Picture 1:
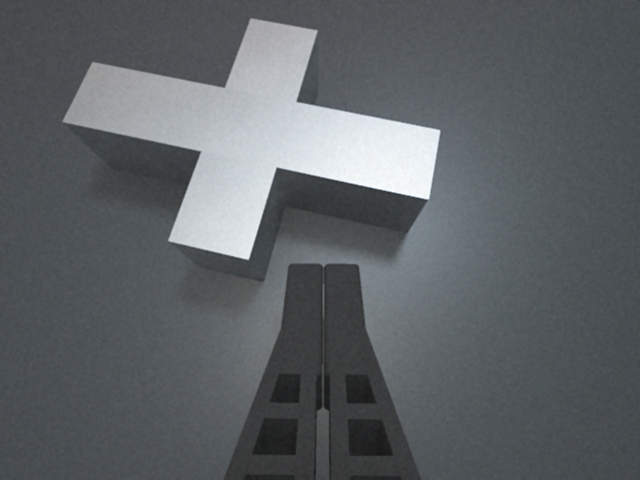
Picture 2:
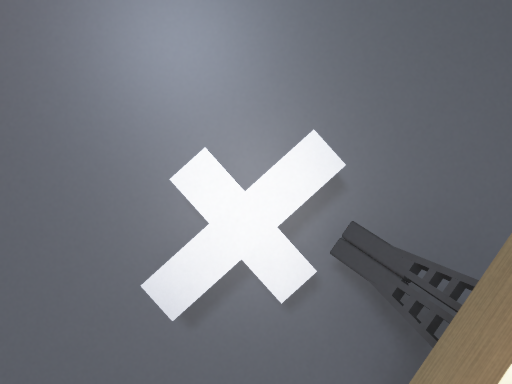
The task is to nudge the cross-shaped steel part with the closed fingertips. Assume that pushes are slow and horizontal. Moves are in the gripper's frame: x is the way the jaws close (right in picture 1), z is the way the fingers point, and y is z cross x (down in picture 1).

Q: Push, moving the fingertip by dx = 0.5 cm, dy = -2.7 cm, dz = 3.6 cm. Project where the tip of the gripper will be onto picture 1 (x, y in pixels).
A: [340, 146]

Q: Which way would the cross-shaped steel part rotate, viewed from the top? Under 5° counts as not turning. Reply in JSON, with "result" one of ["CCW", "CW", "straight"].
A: {"result": "CCW"}
